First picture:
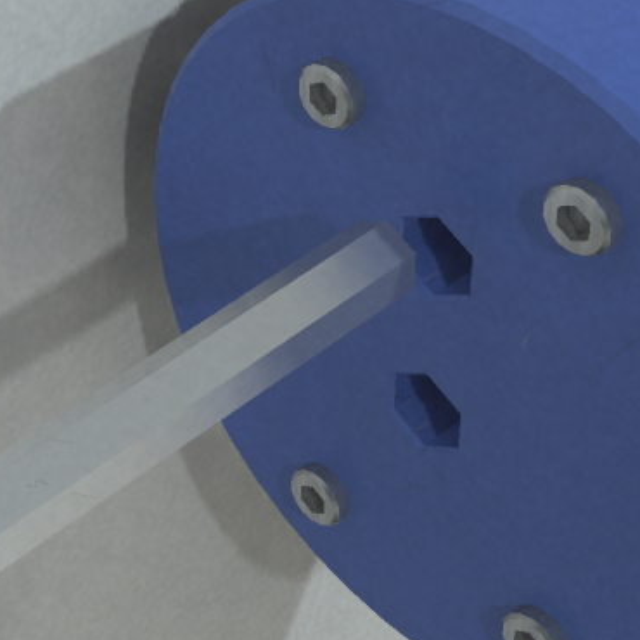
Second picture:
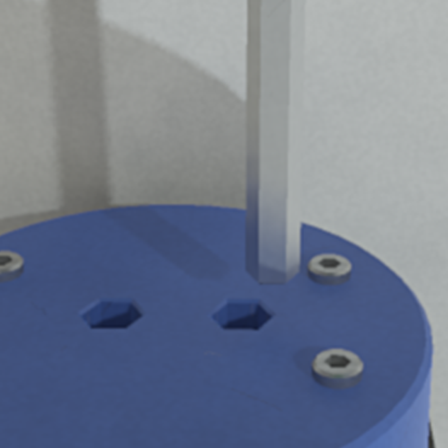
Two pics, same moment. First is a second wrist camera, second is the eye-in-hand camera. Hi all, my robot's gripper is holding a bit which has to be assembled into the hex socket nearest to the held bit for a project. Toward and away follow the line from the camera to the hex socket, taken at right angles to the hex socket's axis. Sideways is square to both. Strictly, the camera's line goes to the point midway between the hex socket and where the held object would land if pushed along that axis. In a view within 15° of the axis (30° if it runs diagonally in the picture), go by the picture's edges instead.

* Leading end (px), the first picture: (387, 252)
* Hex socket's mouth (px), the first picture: (433, 258)
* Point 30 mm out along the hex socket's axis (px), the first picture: (87, 482)
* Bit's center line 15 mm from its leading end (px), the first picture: (221, 363)
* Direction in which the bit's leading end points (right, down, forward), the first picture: [0.79, -0.40, 0.47]
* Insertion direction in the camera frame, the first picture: [0.80, -0.39, 0.45]
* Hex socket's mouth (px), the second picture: (241, 314)
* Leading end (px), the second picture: (272, 274)
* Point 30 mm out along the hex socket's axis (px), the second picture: (242, 29)
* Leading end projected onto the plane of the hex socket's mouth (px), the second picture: (271, 314)
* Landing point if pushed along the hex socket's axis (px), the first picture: (436, 221)
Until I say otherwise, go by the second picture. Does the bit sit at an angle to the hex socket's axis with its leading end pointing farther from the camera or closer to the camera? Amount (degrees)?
1.4° farther
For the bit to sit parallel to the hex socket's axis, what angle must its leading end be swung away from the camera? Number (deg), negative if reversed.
-1.4
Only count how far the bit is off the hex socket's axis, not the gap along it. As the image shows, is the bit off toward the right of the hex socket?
Yes
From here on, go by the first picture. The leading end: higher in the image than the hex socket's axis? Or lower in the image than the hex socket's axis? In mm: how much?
1.8 mm higher
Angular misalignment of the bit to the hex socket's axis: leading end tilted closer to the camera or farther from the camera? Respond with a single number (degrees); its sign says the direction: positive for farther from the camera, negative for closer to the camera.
1.0
